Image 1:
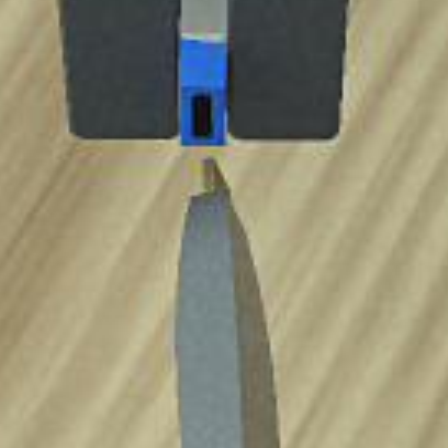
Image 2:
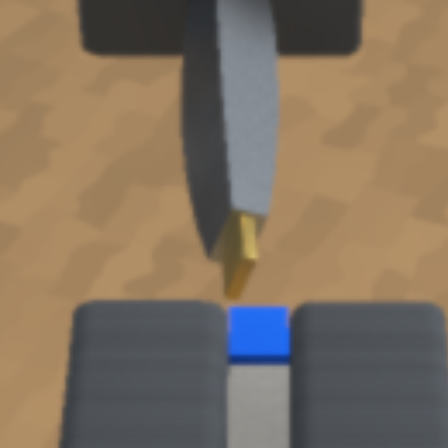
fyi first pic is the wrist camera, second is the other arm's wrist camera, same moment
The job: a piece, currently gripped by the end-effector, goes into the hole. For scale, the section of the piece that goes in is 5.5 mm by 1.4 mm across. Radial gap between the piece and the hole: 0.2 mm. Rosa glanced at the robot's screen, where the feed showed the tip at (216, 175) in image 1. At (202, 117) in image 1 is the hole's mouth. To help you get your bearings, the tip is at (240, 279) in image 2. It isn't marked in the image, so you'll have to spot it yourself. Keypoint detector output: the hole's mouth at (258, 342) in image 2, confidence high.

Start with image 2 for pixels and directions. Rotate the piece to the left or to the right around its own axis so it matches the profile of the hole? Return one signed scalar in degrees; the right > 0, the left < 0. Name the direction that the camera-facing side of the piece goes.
-20
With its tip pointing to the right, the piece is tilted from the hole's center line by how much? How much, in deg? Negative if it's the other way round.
3
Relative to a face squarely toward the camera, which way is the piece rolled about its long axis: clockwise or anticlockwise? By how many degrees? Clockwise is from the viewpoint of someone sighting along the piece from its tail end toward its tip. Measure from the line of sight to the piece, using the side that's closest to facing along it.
22° anticlockwise
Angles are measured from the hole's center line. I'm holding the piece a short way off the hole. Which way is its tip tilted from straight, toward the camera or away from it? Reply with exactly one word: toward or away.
away
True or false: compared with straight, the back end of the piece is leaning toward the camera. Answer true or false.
true
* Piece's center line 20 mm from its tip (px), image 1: (224, 324)
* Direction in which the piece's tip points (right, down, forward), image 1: [-0.03, -0.79, 0.61]
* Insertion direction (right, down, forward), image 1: [0.02, -0.81, 0.59]
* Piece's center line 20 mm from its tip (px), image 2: (231, 138)
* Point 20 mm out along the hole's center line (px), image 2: (259, 196)
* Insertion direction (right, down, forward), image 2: [-0.01, 0.67, -0.74]
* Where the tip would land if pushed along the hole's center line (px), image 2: (239, 342)
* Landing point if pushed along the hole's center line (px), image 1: (217, 117)
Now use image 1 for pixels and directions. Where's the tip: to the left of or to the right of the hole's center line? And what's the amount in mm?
1.6 mm right
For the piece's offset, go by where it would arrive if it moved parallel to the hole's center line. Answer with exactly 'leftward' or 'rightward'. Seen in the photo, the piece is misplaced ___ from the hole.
rightward
